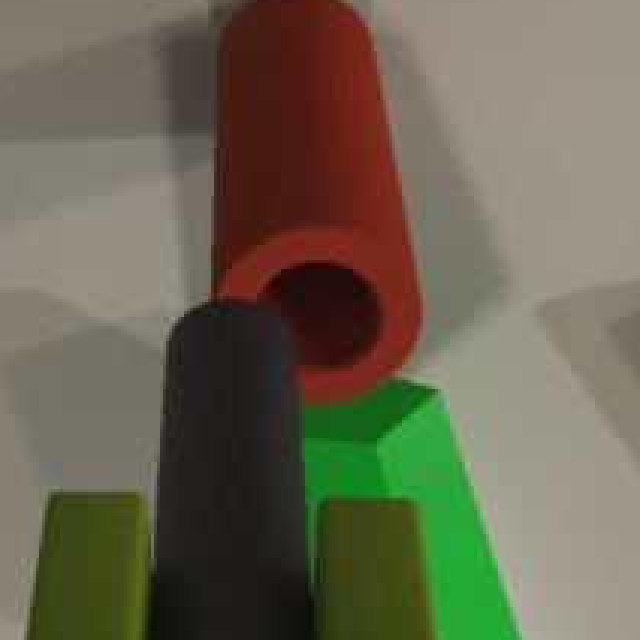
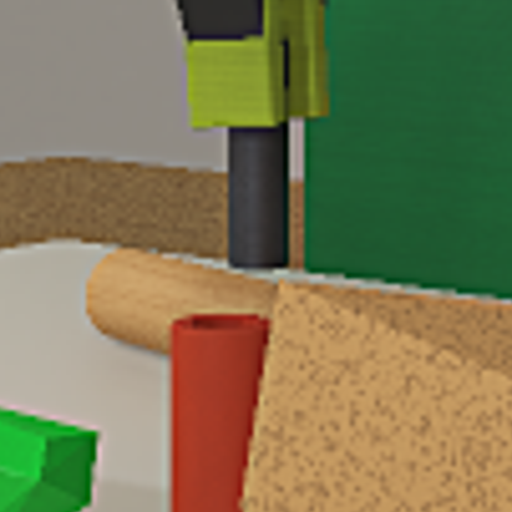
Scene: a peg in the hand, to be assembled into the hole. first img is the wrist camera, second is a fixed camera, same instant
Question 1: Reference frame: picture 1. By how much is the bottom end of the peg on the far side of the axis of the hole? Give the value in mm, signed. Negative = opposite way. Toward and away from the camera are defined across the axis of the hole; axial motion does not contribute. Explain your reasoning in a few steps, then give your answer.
Picture 1: leading end at (231, 354), hole at (316, 317)
Picture 2: leading end at (257, 265), hole at (224, 322)
Let g be the gap along the axis, d the offset away from picture 1's camera, and s the offset to the right in picture 1
s ≈ -8.2 mm
In picture 1 it looks 2.7 mm out along the axis: 0.57 g + 0.82 d + 0.04 s = 2.7
In picture 2 it looks 11.3 mm out along the axis: 0.98 g + 0.08 d - 0.17 s = 11.3
Solving: g = 10.4 mm, d = -3.5 mm
Answer: -3.5
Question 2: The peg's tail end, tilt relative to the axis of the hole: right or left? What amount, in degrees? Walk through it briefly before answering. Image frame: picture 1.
Leading end at (231, 354)
30 mm back along its center line: (231, 602)
If it were straight, that would be at (229, 603)
The difference has a component of 2.0 px right
At about 13.55 px/mm, that's 2.0 / 13.55 = 0.1 mm
Its tail end leans asin(0.1 / 30) = 0° that way
Answer: 0°
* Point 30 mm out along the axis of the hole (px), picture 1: (333, 538)
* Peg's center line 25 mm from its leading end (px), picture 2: (258, 140)
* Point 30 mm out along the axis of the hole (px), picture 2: (224, 171)
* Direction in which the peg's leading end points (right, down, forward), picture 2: [-0.01, 1.00, 0.08]
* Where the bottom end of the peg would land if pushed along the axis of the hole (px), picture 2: (257, 316)
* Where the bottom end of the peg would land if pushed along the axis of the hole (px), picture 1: (231, 289)
